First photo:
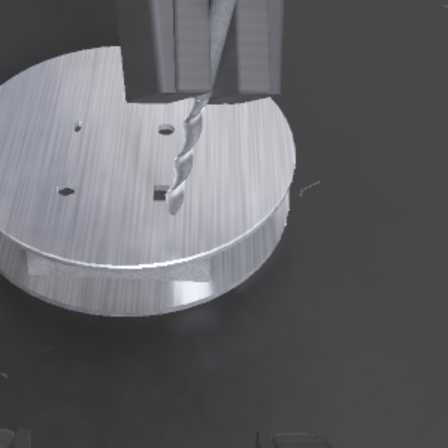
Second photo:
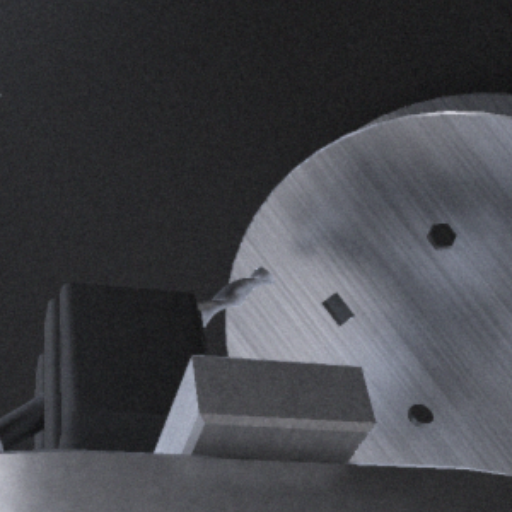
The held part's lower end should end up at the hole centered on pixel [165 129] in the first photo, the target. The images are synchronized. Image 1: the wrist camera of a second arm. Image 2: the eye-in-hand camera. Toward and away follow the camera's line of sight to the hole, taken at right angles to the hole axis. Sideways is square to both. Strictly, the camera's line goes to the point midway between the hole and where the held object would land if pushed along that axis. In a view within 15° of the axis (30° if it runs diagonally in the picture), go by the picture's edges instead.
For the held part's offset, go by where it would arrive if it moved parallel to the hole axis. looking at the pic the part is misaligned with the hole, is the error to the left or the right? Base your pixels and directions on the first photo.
to the right
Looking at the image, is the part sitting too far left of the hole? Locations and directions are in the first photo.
No
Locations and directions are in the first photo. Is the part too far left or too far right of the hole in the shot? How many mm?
Right, 1.9 mm
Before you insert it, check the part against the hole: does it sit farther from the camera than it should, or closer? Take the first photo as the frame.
Closer
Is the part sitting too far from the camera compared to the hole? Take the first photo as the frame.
No
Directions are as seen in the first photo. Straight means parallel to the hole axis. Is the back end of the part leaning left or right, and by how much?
Right, 8°
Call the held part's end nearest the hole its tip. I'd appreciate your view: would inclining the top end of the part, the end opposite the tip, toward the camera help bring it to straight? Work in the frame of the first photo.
No
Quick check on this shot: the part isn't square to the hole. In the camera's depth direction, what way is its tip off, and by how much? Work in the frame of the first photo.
Away from the camera, 3°
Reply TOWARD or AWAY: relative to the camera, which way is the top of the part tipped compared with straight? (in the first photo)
TOWARD
